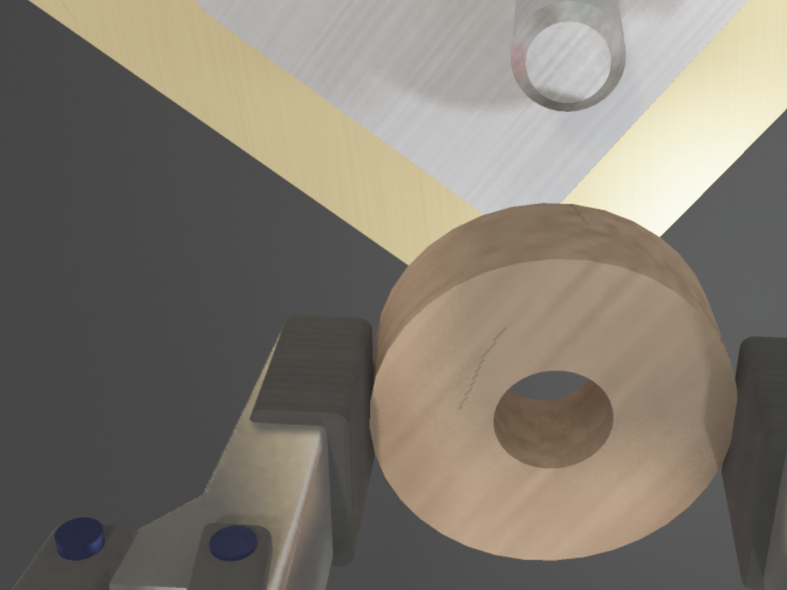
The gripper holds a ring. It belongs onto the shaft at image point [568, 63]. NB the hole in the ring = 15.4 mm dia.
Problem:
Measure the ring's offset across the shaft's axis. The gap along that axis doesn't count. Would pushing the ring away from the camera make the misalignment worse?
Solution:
Yes
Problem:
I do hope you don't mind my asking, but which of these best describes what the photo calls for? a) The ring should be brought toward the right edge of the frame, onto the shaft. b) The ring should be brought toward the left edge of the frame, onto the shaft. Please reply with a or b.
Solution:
a
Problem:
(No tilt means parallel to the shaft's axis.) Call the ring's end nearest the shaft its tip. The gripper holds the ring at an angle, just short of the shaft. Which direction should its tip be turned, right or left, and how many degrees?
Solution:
Right, 5 degrees
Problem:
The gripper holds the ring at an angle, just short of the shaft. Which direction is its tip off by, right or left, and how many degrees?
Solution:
Left, 5 degrees
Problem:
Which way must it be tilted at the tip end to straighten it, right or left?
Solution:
right
